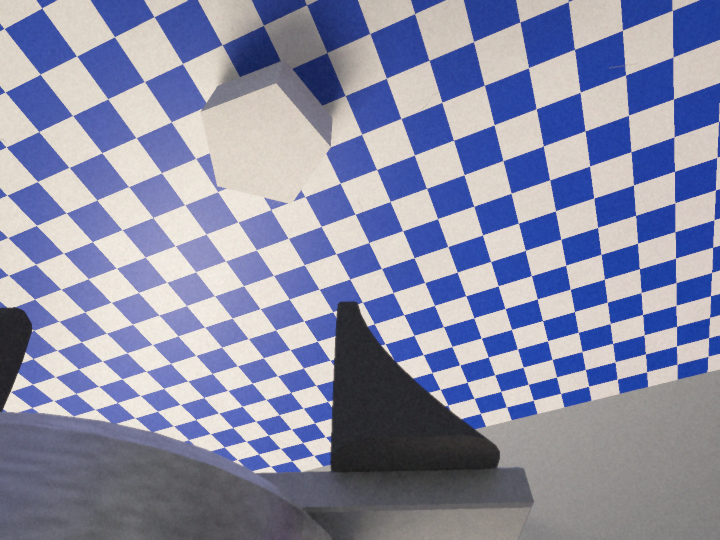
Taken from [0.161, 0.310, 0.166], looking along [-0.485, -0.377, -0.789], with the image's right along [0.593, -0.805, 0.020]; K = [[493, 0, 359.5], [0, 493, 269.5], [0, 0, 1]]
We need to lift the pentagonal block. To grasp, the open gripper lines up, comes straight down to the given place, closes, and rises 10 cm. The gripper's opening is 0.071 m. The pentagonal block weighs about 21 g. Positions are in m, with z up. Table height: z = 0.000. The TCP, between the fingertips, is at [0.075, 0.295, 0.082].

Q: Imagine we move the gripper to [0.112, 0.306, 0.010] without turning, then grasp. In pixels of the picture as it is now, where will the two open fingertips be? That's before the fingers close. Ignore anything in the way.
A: [146, 63] and [382, 60]

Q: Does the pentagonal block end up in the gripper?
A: No.

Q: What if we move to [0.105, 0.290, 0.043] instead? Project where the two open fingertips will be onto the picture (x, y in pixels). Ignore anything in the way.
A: [149, 159] and [416, 155]

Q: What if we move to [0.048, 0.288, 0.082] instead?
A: [27, 391] and [299, 386]

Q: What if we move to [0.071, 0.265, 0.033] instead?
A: [192, 262] and [404, 259]
